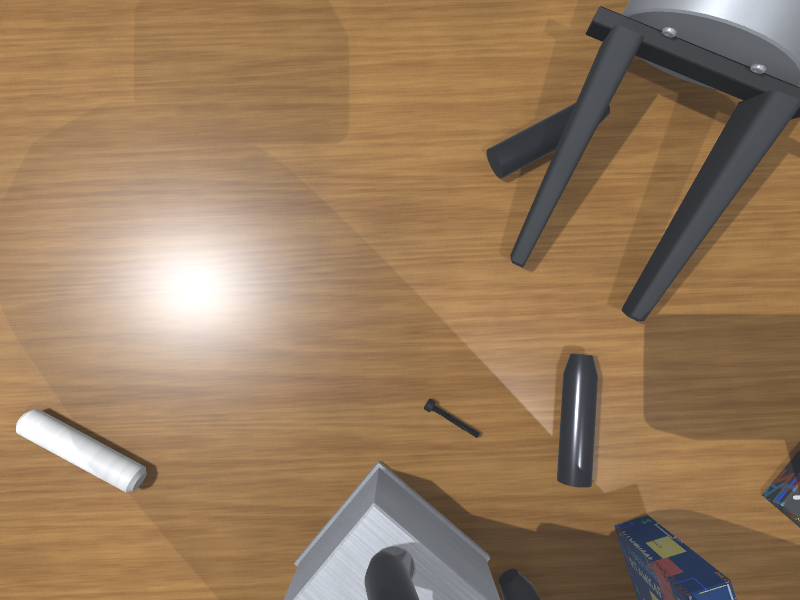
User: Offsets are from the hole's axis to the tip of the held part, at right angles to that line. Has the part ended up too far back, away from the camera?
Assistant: No

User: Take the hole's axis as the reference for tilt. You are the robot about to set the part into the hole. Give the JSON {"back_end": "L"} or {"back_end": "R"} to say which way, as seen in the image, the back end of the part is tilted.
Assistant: {"back_end": "R"}

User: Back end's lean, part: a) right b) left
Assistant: a

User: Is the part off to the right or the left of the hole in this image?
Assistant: The left

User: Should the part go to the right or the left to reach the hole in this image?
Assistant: The right

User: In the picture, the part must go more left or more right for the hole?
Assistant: More right
